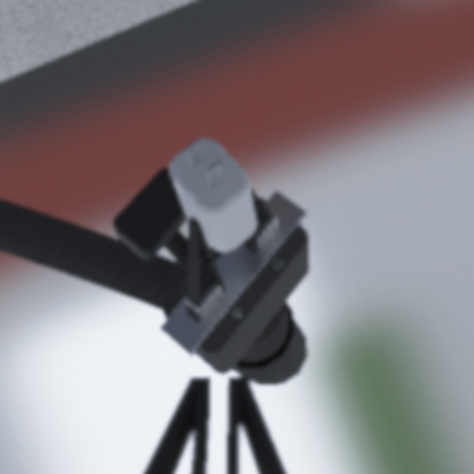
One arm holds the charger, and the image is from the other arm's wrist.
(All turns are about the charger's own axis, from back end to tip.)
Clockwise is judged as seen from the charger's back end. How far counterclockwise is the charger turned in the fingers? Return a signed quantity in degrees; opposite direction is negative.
+11

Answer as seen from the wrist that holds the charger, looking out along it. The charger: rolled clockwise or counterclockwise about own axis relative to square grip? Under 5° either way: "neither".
Counterclockwise

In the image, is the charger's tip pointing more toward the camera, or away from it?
Toward
